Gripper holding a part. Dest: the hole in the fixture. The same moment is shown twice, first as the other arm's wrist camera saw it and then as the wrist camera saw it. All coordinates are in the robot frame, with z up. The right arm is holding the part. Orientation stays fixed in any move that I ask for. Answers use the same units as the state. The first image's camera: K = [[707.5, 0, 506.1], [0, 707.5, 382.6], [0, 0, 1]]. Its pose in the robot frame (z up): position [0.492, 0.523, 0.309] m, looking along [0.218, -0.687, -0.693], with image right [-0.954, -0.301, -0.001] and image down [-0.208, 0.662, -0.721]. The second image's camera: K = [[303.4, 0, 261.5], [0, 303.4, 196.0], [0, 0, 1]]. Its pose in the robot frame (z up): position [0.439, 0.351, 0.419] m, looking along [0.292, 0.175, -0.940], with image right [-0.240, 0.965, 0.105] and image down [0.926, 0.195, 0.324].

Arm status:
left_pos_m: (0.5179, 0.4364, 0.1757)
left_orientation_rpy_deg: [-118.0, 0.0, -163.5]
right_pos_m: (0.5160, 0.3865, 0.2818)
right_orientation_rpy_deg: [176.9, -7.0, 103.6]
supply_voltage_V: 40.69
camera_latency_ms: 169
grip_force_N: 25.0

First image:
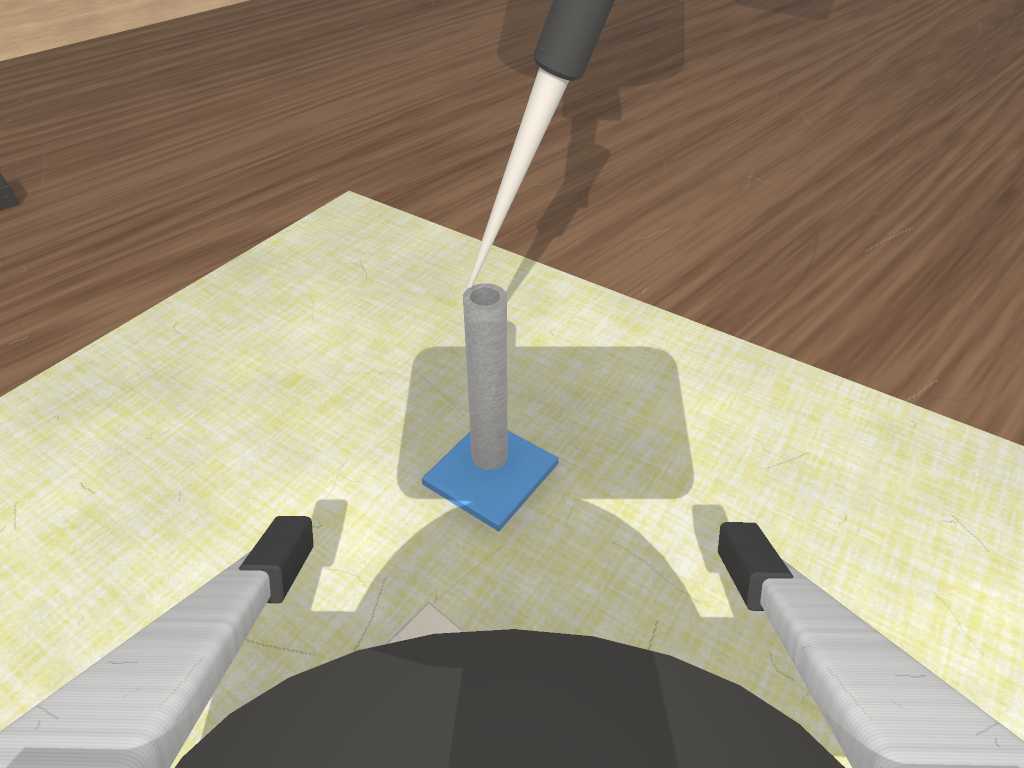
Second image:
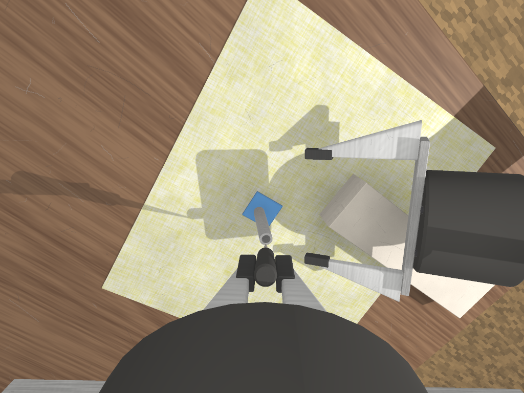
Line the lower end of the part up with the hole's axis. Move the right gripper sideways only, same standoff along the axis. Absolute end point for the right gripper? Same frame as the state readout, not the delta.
(0.5125, 0.3861, 0.2818)
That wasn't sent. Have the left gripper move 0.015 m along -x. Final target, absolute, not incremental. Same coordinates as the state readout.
(0.5029, 0.4364, 0.1757)
